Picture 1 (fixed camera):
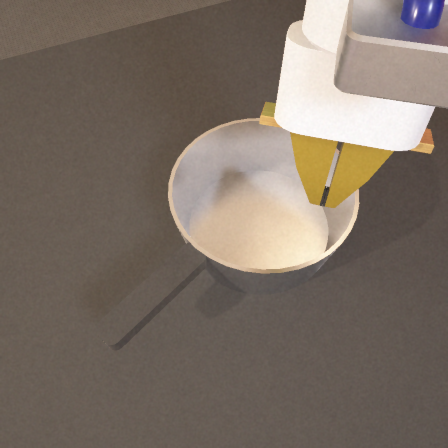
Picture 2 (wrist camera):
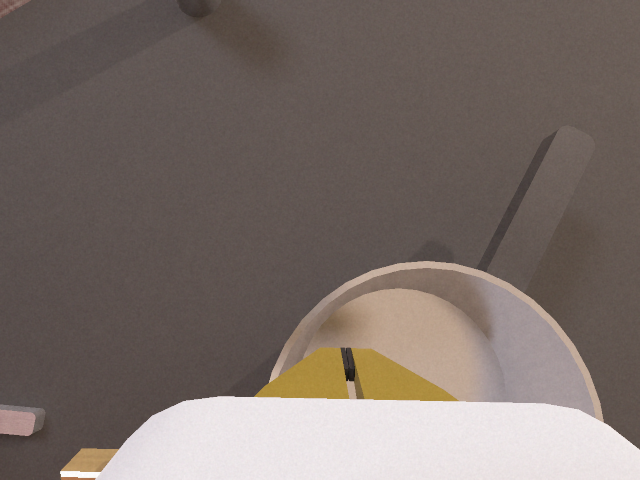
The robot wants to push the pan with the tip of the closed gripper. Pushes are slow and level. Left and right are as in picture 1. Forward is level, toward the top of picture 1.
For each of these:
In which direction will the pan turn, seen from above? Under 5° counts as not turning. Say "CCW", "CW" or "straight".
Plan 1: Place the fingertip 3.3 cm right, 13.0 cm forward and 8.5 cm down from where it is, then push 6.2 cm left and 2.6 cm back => CCW
